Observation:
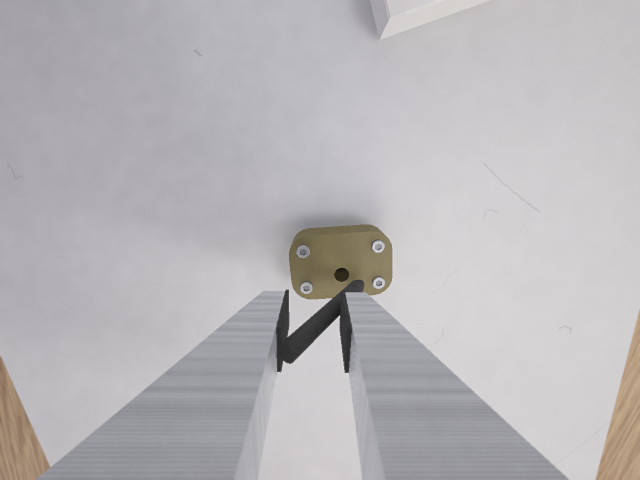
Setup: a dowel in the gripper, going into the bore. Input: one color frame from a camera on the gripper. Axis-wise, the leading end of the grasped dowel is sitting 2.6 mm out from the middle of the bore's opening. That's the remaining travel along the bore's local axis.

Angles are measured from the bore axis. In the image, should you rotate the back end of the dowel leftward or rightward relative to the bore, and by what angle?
Rightward, 32°
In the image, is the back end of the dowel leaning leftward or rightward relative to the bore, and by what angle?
Leftward, 32°
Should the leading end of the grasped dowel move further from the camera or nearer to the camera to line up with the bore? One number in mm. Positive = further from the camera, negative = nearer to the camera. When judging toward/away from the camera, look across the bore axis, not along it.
-4.1
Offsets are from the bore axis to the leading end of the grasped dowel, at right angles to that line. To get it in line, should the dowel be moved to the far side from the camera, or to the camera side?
To the camera side, 4.1 mm.
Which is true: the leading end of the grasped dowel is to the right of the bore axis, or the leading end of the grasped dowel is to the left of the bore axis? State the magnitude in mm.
5.8 mm right
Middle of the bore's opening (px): (341, 274)
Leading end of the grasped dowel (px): (360, 283)
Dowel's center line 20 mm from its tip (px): (333, 309)
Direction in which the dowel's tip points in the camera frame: [0.52, -0.24, 0.82]
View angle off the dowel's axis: 35 degrees
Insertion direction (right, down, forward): [-0.02, -0.25, 0.97]
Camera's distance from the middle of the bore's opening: 10.0 cm
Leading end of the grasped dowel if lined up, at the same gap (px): (342, 277)
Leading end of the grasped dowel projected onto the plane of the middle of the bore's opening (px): (359, 280)
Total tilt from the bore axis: 33 degrees
